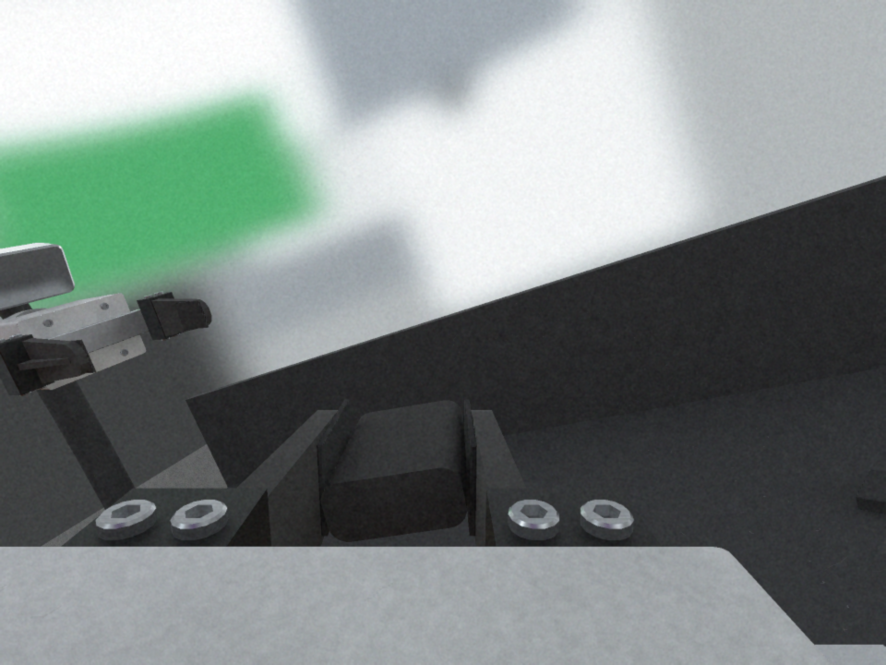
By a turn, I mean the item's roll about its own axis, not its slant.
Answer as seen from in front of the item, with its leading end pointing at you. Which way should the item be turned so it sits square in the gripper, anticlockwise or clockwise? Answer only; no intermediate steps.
anticlockwise

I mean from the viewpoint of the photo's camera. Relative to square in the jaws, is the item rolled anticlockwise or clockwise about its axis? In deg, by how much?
10.8 degrees anticlockwise

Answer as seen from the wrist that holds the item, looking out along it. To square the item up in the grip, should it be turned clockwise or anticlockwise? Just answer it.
clockwise
